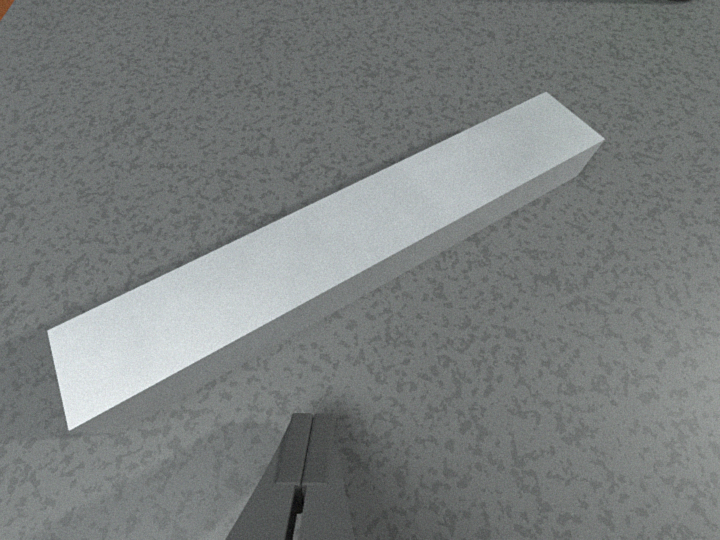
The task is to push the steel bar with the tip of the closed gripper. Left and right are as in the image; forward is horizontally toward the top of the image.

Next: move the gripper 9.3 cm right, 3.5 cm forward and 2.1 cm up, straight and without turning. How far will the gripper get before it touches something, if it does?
All the way

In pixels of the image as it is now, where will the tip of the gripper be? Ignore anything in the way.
(574, 314)

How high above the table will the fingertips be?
3.2 cm
